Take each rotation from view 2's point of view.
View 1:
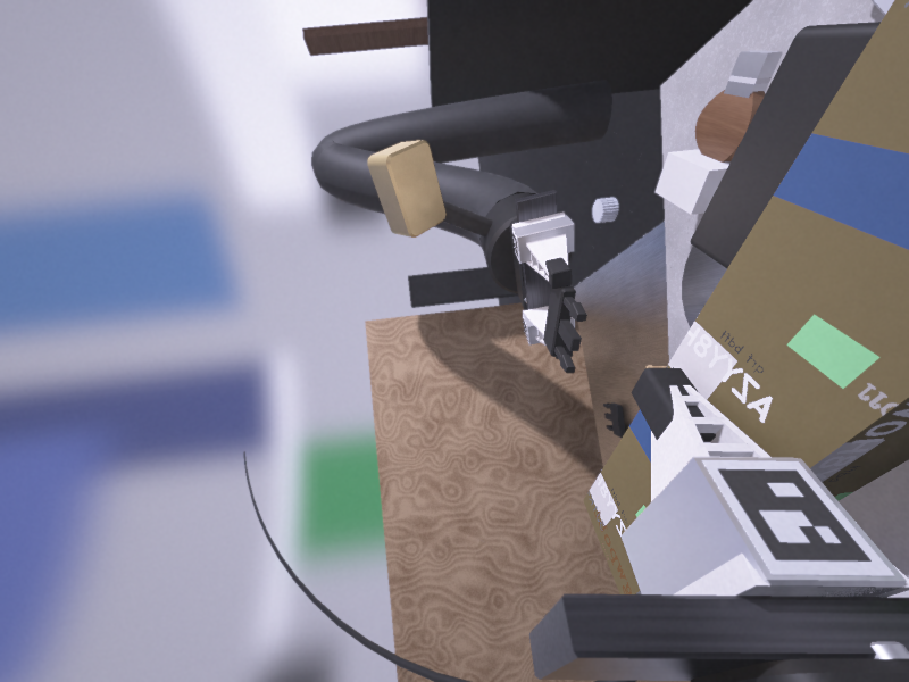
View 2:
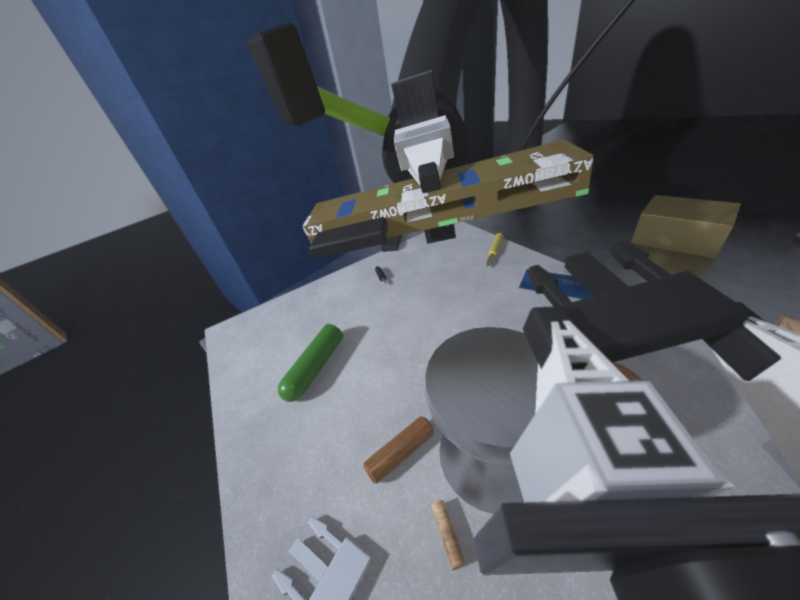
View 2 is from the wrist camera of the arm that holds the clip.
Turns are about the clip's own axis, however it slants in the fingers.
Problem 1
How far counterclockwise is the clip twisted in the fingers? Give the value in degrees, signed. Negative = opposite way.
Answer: 13
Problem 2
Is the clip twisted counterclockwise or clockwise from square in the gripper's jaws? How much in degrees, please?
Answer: counterclockwise, 13°
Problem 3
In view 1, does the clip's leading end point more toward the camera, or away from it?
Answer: toward
